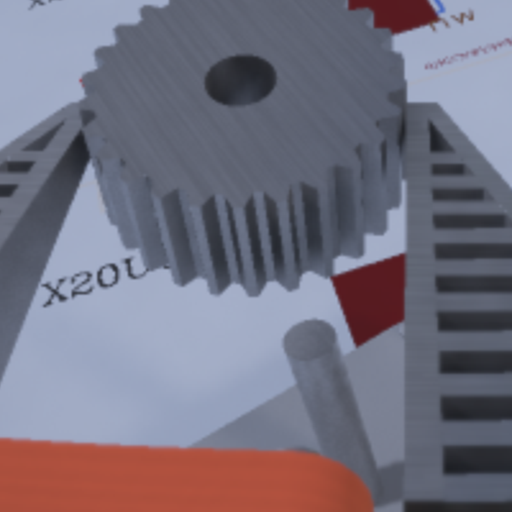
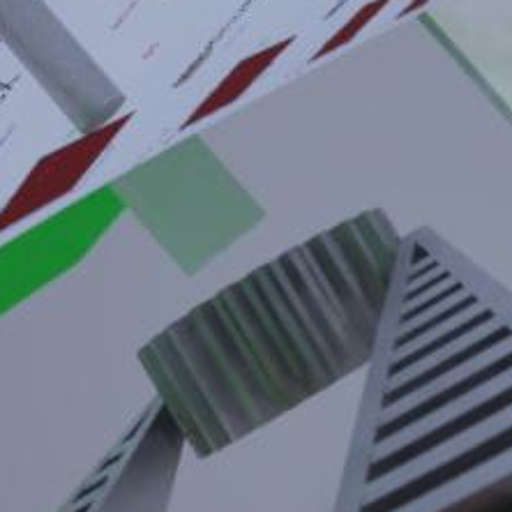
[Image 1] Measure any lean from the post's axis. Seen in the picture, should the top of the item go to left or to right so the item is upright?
left
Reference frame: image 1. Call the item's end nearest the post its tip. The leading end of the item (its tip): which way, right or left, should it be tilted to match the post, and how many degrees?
Right, 6.1°
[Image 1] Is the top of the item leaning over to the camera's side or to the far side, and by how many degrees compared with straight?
To the camera's side, 10.0 degrees.
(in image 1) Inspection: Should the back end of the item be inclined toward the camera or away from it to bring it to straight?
The back end should be inclined 10.0° away from the camera.
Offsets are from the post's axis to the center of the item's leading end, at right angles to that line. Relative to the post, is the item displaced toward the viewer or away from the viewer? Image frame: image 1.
Away from the viewer
